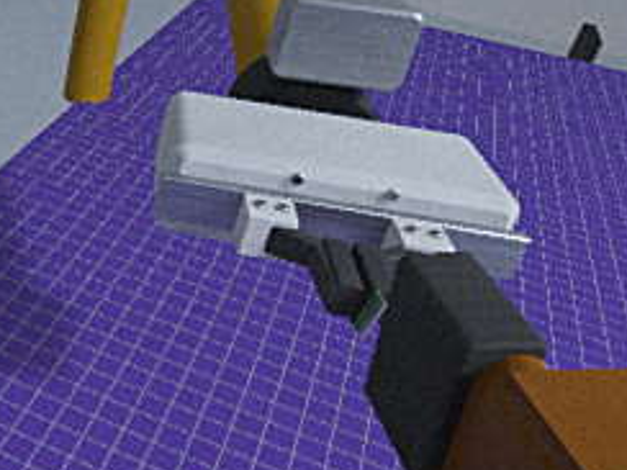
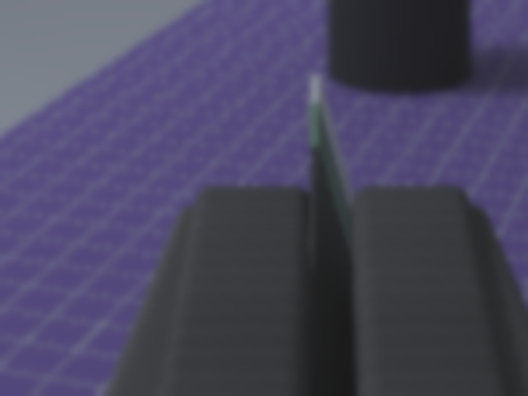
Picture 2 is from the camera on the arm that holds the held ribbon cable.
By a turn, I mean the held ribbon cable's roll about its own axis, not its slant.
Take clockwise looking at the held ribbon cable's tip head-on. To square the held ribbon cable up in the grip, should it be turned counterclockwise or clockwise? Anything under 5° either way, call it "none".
Counterclockwise
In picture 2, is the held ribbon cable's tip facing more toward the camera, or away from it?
Away
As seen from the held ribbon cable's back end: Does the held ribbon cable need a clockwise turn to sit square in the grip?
Yes
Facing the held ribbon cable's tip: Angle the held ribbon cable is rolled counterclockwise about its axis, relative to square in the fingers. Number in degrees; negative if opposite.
-15
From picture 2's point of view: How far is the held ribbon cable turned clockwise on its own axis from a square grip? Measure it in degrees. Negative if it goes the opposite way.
-15
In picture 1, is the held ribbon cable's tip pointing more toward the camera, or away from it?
Toward
